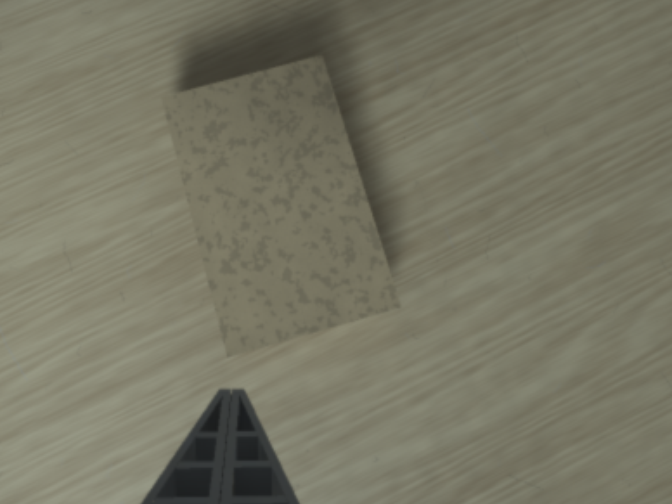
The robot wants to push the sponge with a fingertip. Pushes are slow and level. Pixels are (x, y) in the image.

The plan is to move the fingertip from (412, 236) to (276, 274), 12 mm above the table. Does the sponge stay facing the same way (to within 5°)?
No.
